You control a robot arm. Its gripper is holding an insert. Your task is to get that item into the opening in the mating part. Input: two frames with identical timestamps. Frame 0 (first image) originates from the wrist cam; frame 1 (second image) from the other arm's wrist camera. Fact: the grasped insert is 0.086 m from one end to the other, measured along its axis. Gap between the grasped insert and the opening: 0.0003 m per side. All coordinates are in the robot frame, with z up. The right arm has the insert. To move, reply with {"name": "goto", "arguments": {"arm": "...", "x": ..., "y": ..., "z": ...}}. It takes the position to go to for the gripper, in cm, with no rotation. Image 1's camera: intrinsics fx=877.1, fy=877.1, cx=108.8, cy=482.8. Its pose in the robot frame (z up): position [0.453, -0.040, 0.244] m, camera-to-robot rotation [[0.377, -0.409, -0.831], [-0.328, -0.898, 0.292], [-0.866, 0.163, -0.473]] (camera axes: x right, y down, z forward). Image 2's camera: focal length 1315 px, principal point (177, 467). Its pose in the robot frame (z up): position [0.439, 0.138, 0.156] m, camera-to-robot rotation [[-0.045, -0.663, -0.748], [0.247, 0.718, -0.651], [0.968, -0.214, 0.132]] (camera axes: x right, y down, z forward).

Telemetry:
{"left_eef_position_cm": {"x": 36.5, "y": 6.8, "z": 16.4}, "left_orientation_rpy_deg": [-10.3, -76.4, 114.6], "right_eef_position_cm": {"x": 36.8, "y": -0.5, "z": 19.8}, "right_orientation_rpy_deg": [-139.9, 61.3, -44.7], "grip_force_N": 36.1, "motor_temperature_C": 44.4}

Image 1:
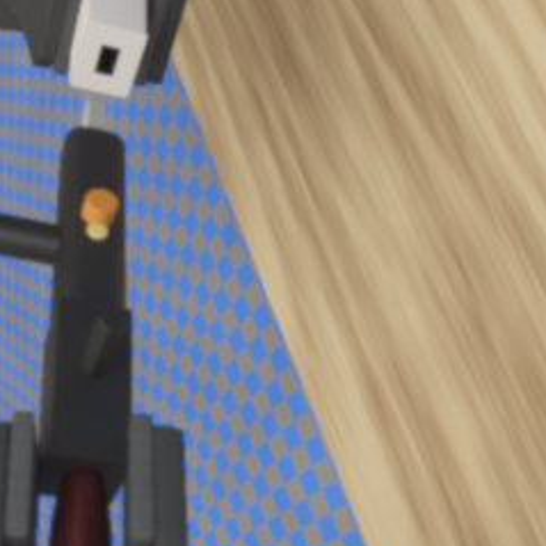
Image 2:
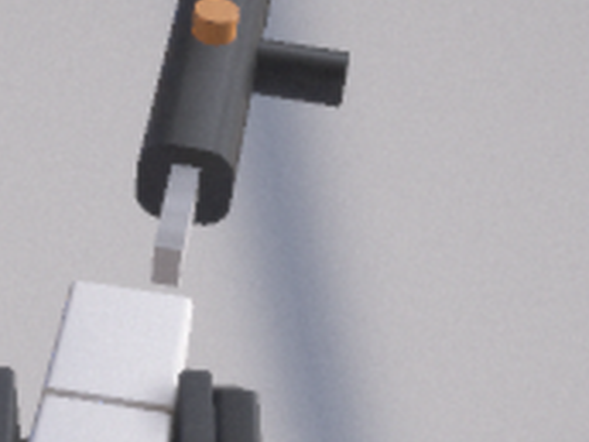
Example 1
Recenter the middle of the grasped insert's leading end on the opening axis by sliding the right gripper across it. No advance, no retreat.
{"name": "goto", "arguments": {"arm": "right", "x": 36.9, "y": -0.6, "z": 19.6}}
